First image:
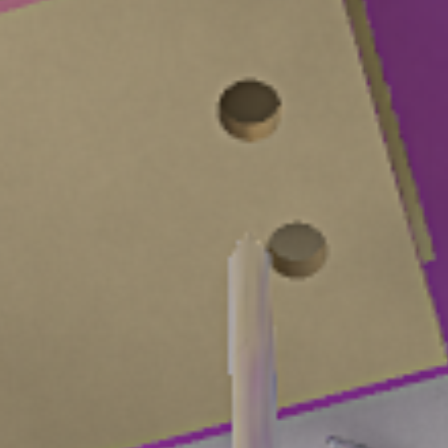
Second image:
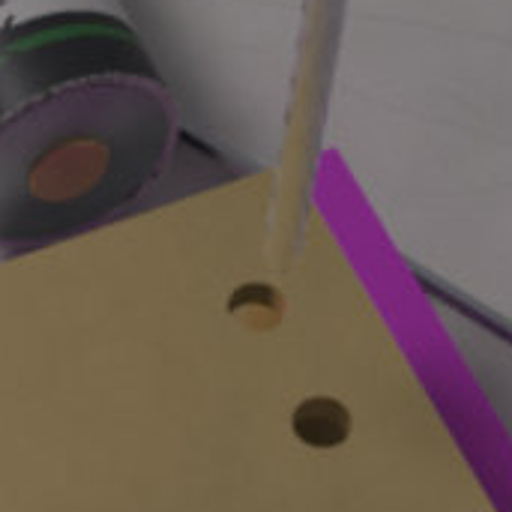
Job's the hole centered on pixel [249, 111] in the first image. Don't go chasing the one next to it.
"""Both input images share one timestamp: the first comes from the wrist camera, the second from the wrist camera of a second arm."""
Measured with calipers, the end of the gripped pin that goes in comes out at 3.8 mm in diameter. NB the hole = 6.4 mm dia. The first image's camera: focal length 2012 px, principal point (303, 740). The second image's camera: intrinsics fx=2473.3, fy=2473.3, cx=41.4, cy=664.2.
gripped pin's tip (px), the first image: (249, 233)
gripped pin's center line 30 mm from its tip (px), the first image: (254, 398)
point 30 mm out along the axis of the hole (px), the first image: (248, 260)
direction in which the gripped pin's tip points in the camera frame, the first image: [-0.03, -0.65, 0.76]
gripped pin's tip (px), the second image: (276, 283)
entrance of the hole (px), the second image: (257, 307)
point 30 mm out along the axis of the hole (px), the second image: (282, 129)
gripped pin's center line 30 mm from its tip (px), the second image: (311, 86)
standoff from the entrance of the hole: 13.2 mm
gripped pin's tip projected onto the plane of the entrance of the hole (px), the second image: (265, 355)
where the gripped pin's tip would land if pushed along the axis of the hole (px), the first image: (250, 170)

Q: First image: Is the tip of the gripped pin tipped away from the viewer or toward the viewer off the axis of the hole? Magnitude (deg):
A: away, 1°

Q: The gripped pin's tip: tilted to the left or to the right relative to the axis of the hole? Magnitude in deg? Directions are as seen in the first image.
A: left, 1°

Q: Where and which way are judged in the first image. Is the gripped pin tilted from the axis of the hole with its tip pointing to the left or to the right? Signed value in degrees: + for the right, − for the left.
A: -1

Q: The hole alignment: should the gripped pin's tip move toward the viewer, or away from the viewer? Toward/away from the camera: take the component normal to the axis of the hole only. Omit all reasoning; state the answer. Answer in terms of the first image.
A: toward

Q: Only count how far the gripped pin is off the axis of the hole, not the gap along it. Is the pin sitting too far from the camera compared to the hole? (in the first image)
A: Yes
